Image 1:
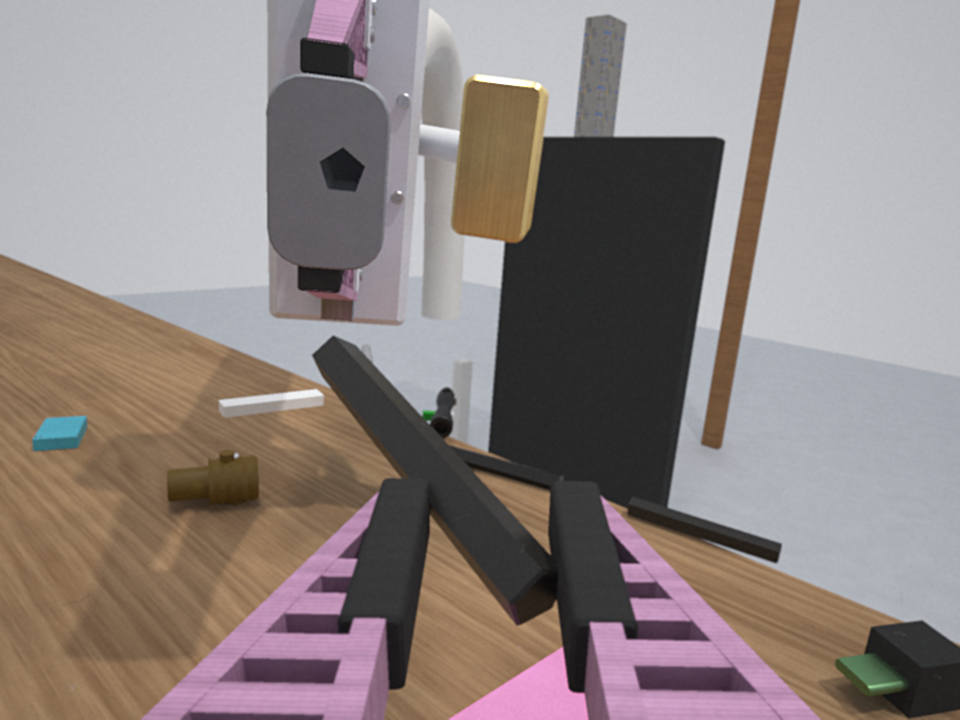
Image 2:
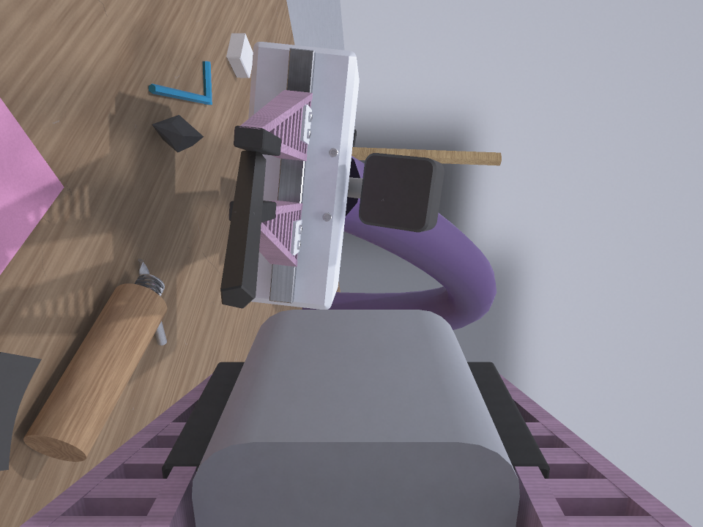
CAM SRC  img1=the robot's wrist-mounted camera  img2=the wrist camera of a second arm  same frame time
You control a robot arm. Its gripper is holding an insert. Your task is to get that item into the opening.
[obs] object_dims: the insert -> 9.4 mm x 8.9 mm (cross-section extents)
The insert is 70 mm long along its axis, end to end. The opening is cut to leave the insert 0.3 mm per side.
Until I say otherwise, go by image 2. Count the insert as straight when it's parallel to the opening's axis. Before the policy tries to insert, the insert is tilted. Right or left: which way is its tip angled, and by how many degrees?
Right, 12.6 degrees
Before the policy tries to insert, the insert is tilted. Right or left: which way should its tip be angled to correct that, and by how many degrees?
Left, 12.6 degrees
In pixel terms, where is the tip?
(236, 298)
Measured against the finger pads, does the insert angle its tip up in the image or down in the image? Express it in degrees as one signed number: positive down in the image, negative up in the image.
33.9
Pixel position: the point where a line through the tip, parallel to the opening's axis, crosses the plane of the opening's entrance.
(205, 348)
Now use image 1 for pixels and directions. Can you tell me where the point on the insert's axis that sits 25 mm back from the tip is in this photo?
(387, 418)
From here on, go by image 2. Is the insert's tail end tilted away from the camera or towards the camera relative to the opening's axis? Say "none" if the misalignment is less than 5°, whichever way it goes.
towards
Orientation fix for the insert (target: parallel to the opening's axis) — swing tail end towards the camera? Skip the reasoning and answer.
no
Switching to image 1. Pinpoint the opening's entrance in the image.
(342, 171)
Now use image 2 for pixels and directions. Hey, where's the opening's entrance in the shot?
(363, 352)
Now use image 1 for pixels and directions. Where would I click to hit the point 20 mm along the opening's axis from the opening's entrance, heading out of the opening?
(336, 183)
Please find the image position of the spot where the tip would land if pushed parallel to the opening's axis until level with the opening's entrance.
(341, 313)
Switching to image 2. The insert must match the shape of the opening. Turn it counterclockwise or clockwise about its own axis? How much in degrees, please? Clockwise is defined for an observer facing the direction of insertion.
6.0° clockwise
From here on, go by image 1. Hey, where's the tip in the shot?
(333, 355)
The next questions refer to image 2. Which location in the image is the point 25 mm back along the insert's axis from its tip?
(243, 236)
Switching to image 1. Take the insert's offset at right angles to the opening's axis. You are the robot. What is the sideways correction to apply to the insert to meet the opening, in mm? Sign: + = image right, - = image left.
+3.0 mm
